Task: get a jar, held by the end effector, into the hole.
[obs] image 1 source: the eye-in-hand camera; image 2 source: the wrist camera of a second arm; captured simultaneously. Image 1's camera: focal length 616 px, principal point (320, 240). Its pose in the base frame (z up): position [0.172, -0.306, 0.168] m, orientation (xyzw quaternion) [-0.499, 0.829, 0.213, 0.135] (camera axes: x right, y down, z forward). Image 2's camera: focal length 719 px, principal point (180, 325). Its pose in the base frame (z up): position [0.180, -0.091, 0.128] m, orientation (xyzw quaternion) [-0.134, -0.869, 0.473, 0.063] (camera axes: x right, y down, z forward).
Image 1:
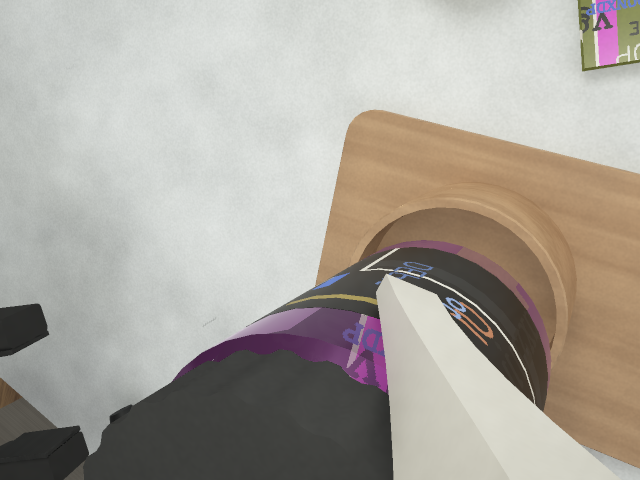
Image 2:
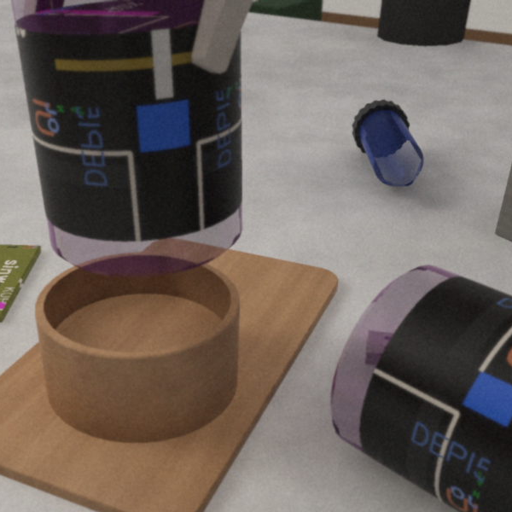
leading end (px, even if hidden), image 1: (432, 348)
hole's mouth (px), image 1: (446, 309)
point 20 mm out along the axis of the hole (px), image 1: (422, 339)
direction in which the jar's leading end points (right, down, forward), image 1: [0.42, -0.18, 0.89]
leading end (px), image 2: (147, 236)
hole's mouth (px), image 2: (137, 298)
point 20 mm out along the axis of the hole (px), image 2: (133, 229)
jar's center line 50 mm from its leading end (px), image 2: (128, 23)
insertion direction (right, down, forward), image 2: [0.02, 0.84, 0.55]
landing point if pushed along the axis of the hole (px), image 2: (149, 296)
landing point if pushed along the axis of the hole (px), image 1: (452, 321)

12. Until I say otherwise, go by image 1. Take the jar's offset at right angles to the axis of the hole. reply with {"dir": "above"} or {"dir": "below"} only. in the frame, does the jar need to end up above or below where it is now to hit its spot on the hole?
{"dir": "above"}

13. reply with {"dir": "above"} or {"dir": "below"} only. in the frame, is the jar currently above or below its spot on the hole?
{"dir": "below"}

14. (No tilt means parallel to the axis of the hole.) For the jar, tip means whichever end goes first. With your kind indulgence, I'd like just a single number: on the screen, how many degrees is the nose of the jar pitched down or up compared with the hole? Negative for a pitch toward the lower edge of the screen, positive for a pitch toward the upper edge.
-2°

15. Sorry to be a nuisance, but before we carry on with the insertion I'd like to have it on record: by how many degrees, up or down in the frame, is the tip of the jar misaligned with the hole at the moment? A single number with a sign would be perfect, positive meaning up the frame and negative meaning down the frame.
-2°

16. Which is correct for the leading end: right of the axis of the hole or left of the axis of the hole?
right

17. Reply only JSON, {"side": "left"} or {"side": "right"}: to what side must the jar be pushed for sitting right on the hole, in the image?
{"side": "left"}

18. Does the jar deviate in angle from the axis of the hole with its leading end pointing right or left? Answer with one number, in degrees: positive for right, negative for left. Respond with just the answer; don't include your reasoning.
-1

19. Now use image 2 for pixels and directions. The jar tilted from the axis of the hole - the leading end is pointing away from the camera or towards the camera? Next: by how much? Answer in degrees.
towards, 2 deg

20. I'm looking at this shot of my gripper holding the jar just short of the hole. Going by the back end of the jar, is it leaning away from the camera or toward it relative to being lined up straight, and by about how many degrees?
Away from the camera, 2°
